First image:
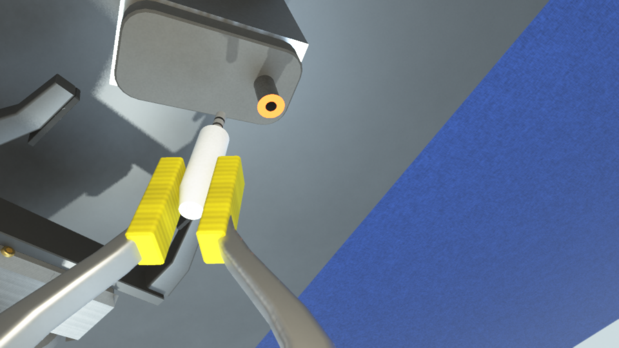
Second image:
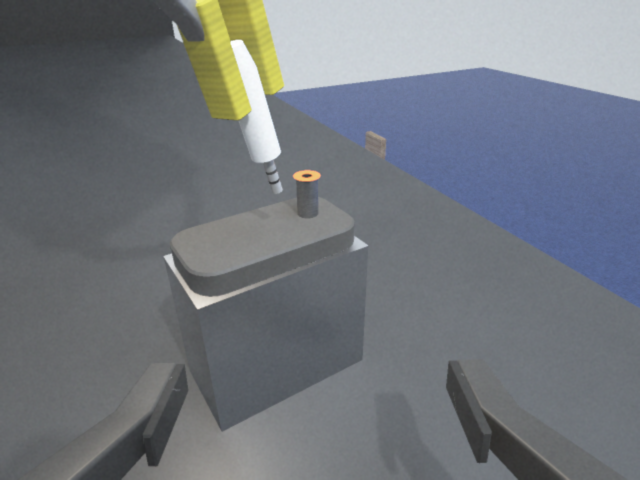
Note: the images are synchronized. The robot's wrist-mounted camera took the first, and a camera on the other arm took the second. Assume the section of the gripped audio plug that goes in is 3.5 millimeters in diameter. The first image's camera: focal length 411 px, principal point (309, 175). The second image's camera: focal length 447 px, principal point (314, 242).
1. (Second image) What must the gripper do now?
Swing the gripped audio plug's back end 11° right and 8° away from the camera, pivoting on its tip. Shift the gripped audio plug 10.1 mm right and 13.7 mm away from the camera. Then push it straight in.
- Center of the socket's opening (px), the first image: (271, 106)
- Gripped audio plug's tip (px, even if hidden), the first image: (221, 114)
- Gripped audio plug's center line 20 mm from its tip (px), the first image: (210, 148)
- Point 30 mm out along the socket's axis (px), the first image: (288, 161)
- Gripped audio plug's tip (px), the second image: (277, 192)
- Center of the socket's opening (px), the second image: (306, 175)
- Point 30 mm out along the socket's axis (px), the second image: (304, 88)
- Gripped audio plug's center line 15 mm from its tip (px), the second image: (265, 151)
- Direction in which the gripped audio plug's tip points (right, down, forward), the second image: [0.21, 0.75, 0.63]
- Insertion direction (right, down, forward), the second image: [0.02, 0.86, 0.52]
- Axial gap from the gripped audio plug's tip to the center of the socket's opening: 0.4 mm
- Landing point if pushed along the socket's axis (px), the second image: (277, 193)
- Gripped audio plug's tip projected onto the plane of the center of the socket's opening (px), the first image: (221, 114)
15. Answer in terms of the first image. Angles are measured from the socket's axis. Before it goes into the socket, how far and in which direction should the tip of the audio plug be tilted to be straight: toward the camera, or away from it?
5° toward the camera
